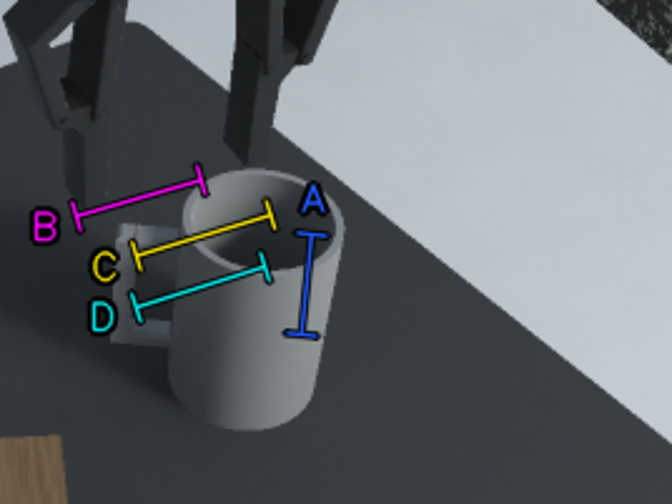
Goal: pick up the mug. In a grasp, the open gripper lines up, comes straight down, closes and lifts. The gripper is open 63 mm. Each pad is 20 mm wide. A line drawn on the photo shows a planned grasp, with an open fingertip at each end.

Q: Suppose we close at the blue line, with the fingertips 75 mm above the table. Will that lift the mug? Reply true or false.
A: false
